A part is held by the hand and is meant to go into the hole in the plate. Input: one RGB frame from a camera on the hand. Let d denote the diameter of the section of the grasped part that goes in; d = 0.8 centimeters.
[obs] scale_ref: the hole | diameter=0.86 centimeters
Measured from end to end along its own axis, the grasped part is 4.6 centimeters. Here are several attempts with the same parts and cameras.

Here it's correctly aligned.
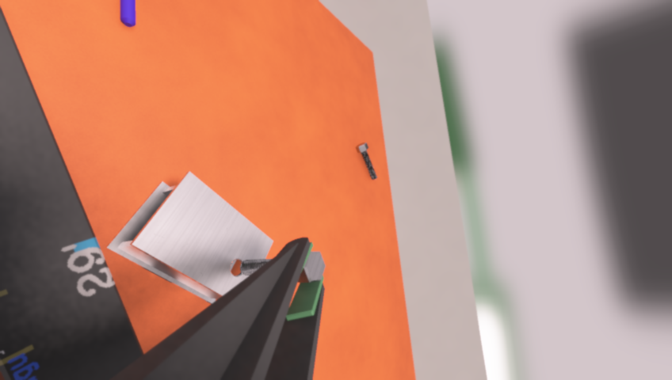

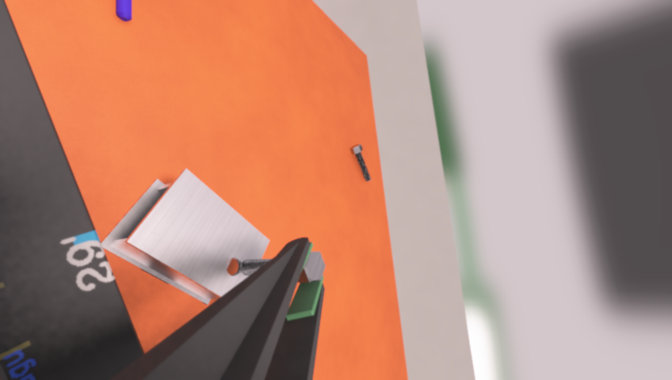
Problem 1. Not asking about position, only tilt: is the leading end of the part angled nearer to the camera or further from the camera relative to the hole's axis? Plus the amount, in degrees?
Further, 2 degrees
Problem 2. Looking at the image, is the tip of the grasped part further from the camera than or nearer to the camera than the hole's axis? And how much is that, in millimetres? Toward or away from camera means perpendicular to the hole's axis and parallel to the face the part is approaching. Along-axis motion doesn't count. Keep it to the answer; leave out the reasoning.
Further, 2.4 mm
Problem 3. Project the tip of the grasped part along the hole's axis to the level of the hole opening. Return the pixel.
[238, 267]

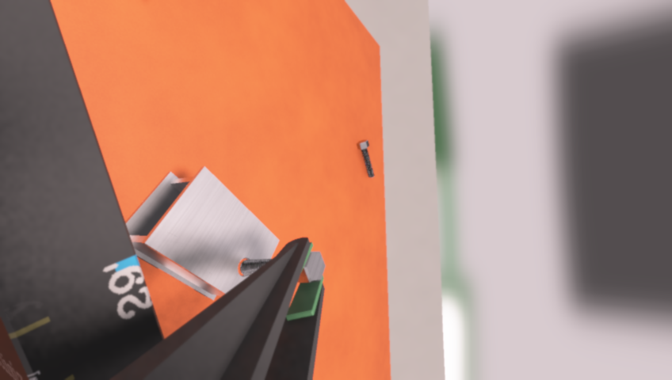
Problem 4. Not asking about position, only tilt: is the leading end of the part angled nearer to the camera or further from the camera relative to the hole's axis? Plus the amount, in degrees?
Further, 5 degrees
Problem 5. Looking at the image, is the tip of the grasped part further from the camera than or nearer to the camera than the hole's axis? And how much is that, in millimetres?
Further, 0.1 mm
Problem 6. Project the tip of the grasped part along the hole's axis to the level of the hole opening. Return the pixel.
[245, 267]

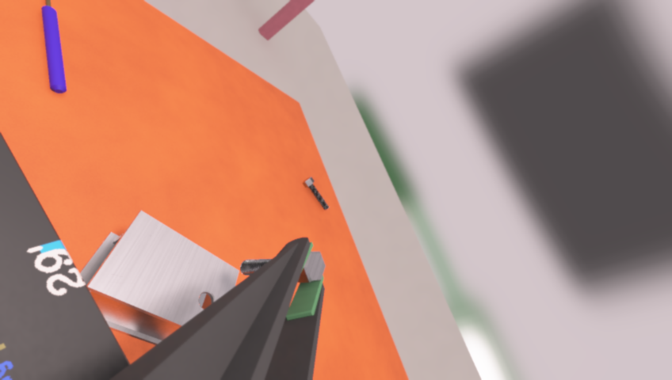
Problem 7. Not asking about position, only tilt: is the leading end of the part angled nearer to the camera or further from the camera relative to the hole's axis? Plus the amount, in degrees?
Further, 11 degrees
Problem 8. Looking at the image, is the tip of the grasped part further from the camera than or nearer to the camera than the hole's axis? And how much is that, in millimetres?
Further, 9.5 mm
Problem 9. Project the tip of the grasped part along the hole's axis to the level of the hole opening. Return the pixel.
[216, 281]

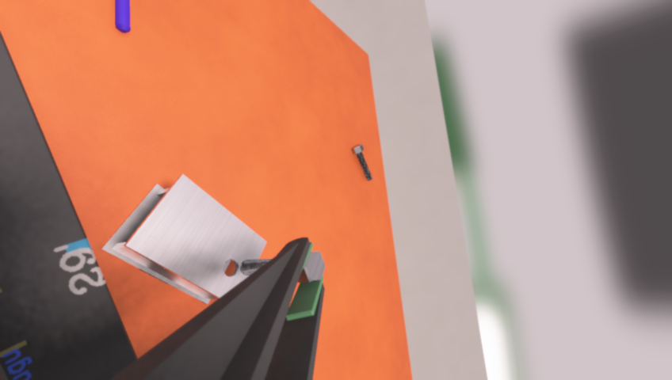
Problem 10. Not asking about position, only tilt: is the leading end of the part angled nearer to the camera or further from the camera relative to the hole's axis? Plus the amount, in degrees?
0 degrees
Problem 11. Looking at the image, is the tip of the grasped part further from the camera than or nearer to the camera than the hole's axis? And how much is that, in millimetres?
Further, 0.1 mm
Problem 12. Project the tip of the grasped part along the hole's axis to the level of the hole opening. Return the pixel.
[231, 267]

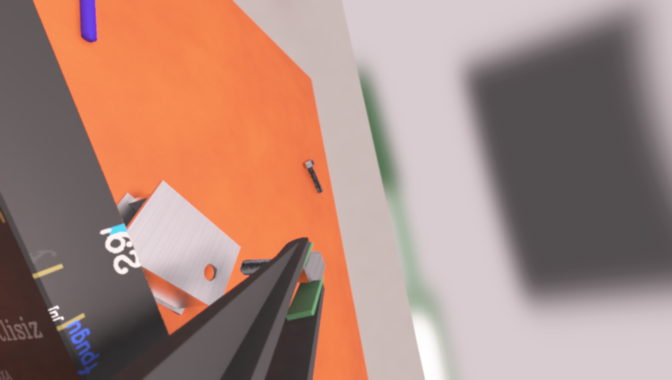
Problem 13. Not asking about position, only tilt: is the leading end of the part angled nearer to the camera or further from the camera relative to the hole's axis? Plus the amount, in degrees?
Further, 13 degrees
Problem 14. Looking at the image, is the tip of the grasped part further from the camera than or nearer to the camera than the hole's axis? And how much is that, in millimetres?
Nearer, 1.1 mm
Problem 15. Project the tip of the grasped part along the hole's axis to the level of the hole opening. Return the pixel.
[209, 273]

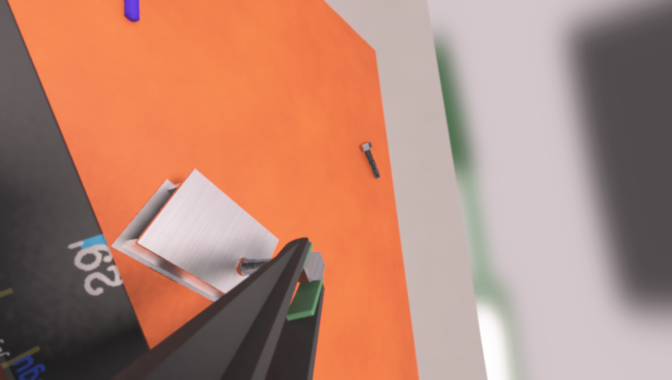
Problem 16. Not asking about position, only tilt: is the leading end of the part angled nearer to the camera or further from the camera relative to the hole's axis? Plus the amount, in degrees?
0 degrees
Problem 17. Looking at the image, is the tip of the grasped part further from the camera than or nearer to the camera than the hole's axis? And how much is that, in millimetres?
Nearer, 0.1 mm
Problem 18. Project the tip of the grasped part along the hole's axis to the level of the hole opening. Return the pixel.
[243, 267]

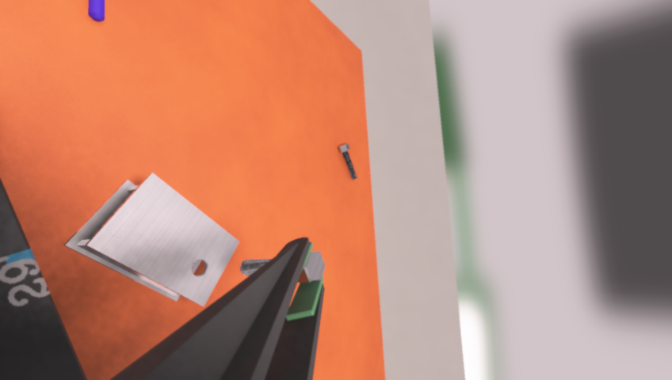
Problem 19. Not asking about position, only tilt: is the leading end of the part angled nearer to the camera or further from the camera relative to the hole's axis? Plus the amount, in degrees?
Further, 2 degrees
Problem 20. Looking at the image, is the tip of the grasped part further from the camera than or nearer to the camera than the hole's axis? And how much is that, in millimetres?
Further, 8.6 mm
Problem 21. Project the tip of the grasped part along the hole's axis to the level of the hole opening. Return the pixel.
[214, 265]
